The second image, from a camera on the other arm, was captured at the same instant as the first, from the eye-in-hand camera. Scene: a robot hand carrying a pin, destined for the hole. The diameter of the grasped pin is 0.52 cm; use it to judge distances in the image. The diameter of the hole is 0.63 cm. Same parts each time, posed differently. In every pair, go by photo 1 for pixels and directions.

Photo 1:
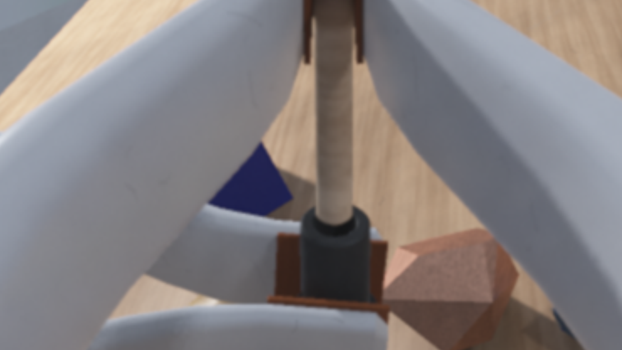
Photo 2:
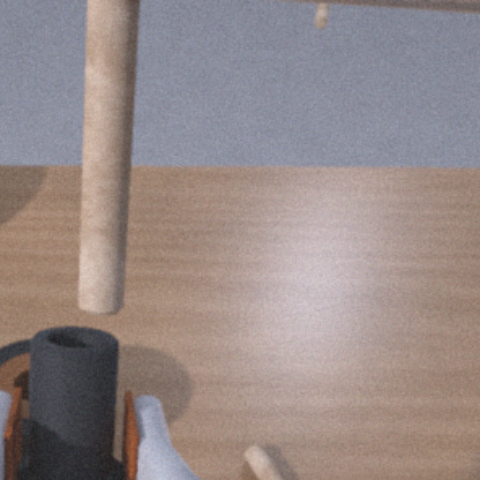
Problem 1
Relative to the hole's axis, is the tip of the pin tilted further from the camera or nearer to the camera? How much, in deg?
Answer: 0.0 degrees
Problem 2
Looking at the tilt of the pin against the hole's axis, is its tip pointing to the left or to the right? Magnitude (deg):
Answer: 0.0 degrees
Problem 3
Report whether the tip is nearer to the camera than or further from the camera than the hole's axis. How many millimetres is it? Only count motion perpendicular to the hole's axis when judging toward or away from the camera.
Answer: nearer, 2.9 mm

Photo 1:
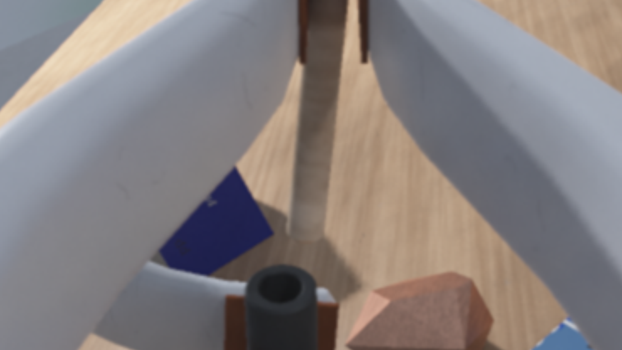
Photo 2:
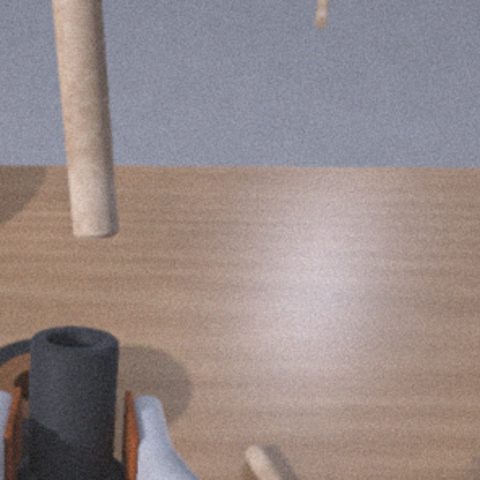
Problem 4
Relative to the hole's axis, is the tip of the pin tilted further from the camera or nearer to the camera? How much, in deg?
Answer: nearer, 6.6 degrees
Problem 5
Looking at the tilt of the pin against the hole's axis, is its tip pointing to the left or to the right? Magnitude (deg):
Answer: left, 6.2 degrees
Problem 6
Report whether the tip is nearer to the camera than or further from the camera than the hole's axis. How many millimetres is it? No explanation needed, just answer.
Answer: nearer, 2.6 mm

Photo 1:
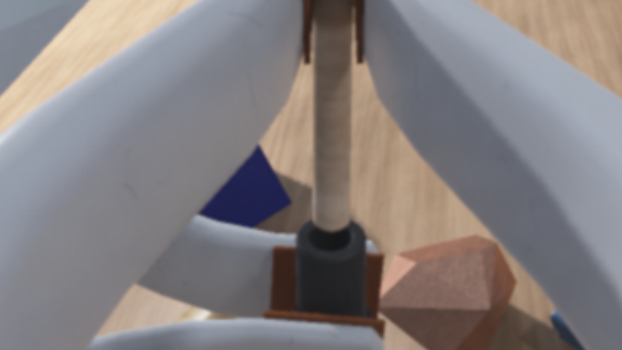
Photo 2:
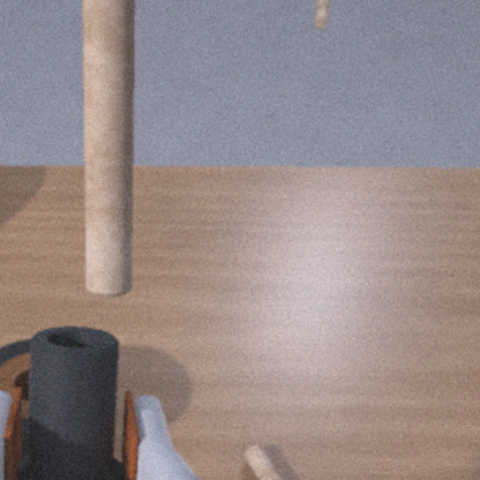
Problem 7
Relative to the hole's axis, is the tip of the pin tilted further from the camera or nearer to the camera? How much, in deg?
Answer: nearer, 2.6 degrees
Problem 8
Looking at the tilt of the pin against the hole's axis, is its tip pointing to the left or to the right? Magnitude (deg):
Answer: left, 0.6 degrees
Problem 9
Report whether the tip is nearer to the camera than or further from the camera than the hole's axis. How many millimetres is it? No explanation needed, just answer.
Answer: nearer, 3.7 mm

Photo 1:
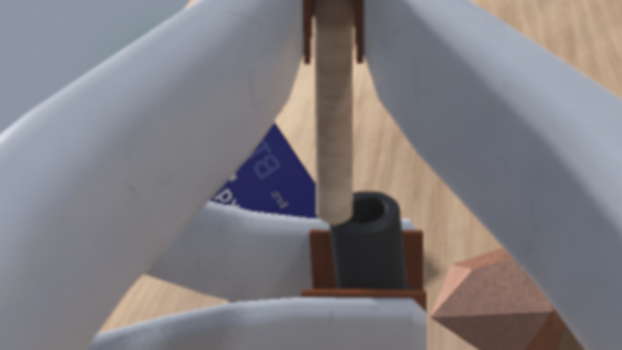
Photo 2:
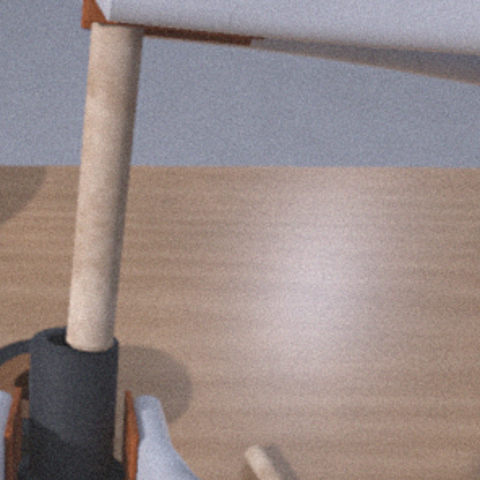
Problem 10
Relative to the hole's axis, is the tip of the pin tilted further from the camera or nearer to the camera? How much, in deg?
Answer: further, 3.7 degrees
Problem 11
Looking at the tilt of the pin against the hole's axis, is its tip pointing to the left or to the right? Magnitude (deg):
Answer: left, 5.5 degrees
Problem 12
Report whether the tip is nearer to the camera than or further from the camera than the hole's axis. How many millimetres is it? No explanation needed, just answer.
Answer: nearer, 1.2 mm
